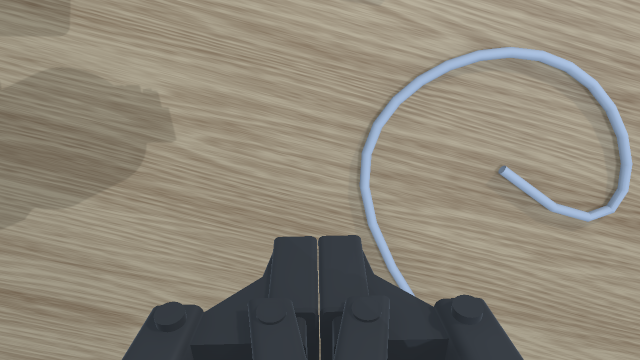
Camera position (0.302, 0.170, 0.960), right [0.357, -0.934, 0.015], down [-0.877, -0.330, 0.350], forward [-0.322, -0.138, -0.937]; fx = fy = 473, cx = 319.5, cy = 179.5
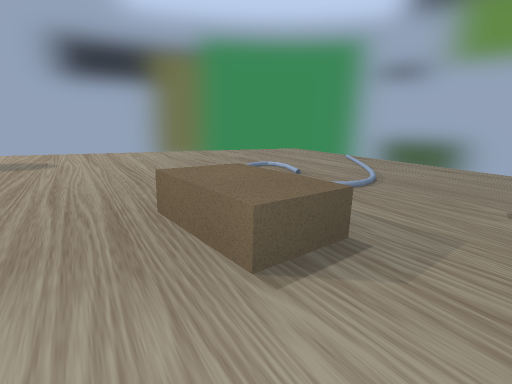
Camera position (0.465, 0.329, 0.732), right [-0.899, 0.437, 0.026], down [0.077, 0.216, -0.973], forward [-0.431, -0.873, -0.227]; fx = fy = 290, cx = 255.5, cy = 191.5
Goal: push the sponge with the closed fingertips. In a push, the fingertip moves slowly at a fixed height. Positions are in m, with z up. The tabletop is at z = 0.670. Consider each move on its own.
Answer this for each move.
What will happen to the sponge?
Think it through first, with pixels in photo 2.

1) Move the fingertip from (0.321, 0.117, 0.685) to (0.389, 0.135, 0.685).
Center of mass: (243, 200)
Path: (295, 179) to (231, 189)
Looking along the push, its line passes 0.032 m right of the center of mass.
Pushing on the right turns it counterclockwise.
Answer: It slides, and turns counterclockwise by about 20° (seen from above).

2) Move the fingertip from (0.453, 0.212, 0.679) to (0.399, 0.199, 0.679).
Center of mass: (243, 200)
Path: (154, 251) to (258, 225)
Looking along the push, its line passes 0.028 m right of the center of mass.
Pushing on the right turns it counterclockwise.
Answer: It slides, and turns counterclockwise by about 20° (seen from above).

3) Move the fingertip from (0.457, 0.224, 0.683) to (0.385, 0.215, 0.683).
Center of mass: (243, 200)
Path: (147, 256) to (297, 224)
Looking along the push, its line passes 0.047 m right of the center of mass.
Pushing on the right turns it counterclockwise.
Answer: It slides, and turns counterclockwise by about 35° (seen from above).

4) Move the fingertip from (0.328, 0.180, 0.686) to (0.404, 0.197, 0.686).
Center of mass: (243, 200)
Path: (337, 194) to (248, 213)
Looking along the push, its line passes 0.025 m left of the center of mass.
Pushing on the left turns it clockwise.
Answer: It slides, and turns clockwise by about 30° (seen from above).
